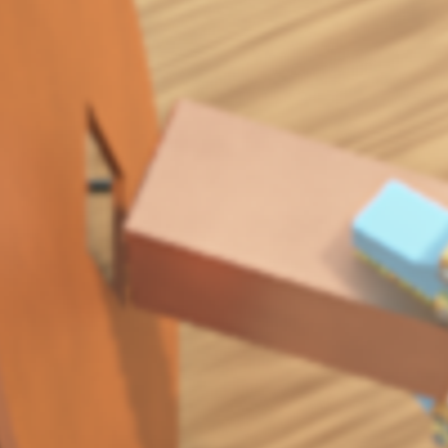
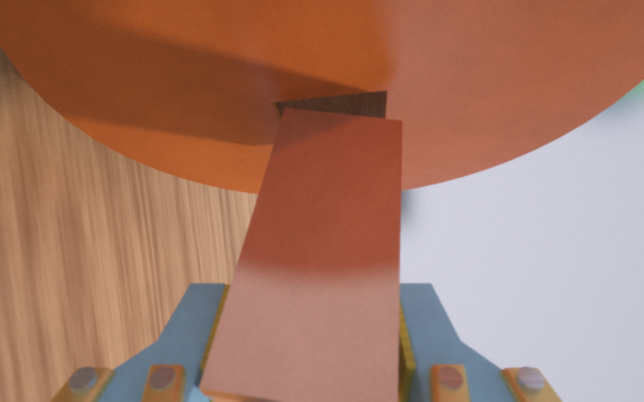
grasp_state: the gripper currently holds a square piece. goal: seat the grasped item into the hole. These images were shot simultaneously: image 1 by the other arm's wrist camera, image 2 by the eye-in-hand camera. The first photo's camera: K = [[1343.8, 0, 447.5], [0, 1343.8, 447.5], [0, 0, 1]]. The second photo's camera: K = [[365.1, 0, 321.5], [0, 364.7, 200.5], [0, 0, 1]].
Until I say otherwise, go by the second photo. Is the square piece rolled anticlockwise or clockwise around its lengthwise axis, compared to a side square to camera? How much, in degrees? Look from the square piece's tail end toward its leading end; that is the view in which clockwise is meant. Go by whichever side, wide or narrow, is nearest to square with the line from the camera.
anticlockwise, 3°
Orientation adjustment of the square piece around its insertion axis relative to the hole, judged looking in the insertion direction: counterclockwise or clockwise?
counterclockwise
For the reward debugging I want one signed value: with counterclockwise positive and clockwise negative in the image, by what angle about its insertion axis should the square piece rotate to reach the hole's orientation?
8°
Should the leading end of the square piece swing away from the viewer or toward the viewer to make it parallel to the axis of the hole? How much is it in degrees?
toward, 19°
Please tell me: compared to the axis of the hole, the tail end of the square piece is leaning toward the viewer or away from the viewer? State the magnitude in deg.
toward, 19°
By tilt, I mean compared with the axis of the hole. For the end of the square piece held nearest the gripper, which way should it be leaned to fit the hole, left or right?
right
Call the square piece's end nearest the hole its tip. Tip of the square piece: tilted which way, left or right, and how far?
9° to the right
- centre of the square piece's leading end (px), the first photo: (151, 204)
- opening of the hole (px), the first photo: (107, 211)
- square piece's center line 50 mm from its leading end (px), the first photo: (353, 267)
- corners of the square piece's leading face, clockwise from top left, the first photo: (175, 102), (177, 186), (130, 300), (122, 225)
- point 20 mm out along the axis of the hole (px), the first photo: (191, 205)
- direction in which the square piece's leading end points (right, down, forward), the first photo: [-0.95, -0.29, -0.05]
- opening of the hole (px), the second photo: (333, 125)
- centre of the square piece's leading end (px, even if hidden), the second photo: (339, 152)
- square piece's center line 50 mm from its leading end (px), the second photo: (319, 284)
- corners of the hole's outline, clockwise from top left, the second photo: (270, 102), (387, 90), (383, 143), (294, 151)
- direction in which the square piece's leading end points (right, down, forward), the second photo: [0.14, -0.80, 0.58]
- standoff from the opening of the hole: 10.8 mm
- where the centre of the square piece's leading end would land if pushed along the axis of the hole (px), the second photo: (338, 125)
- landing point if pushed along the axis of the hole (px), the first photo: (106, 207)
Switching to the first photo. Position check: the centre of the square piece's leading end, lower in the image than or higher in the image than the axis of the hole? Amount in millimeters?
higher, 0.9 mm
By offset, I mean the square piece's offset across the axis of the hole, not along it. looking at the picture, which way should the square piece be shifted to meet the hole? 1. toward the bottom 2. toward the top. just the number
1
